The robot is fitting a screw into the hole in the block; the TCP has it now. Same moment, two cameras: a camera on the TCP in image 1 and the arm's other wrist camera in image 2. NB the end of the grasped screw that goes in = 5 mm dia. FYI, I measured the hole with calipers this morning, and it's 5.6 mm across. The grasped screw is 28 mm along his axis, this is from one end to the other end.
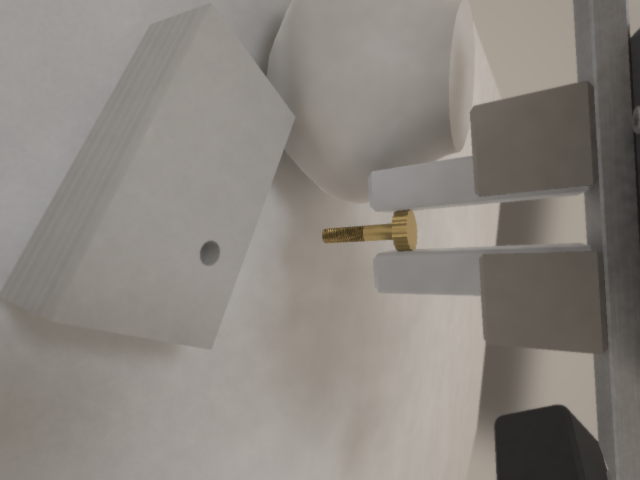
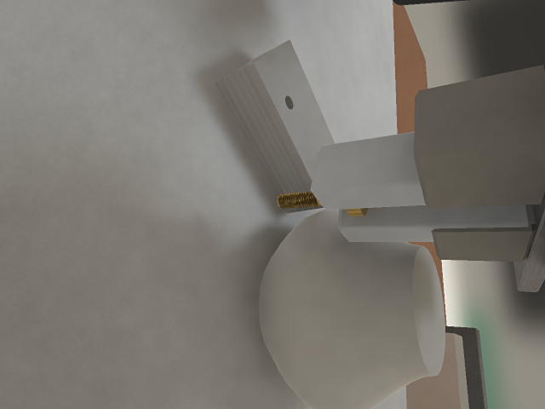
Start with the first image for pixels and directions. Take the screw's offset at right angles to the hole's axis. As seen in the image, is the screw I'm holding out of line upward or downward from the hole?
upward

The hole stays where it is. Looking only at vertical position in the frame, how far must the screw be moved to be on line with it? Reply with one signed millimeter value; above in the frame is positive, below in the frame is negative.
-8.4 mm

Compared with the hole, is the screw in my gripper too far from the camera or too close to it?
It's too far from the camera.

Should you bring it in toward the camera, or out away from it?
In toward the camera

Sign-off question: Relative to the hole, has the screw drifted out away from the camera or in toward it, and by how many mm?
Out away from the camera, 43.8 mm

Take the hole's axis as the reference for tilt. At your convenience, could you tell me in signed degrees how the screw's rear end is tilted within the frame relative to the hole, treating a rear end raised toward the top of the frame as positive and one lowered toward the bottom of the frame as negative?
+9°
